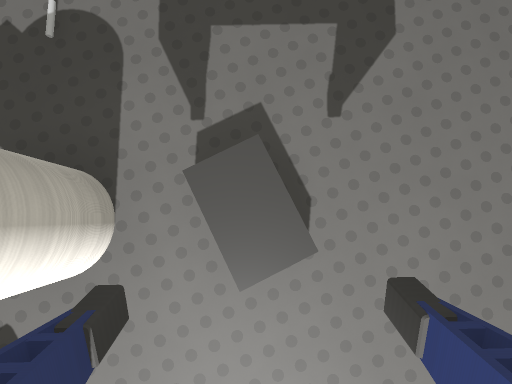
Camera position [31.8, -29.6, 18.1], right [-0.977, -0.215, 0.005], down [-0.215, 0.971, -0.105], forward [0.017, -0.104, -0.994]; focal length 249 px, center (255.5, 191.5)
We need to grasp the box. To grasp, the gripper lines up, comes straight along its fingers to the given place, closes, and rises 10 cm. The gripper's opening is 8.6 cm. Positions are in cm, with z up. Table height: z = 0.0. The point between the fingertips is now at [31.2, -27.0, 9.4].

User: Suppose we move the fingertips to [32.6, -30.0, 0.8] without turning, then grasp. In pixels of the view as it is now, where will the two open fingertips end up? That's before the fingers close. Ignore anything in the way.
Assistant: [182, 211] and [306, 208]

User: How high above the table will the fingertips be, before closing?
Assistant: 0.8 cm

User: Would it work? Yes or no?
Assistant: Yes
